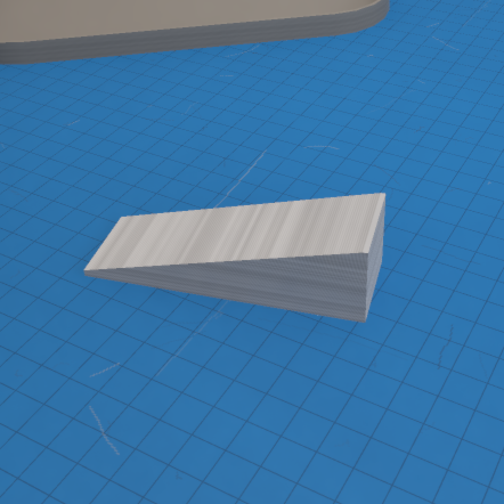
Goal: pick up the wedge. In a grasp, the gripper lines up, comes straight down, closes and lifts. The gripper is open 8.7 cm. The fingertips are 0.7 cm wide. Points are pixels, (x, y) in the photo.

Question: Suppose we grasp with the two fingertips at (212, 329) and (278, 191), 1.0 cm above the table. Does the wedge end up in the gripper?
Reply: Yes.
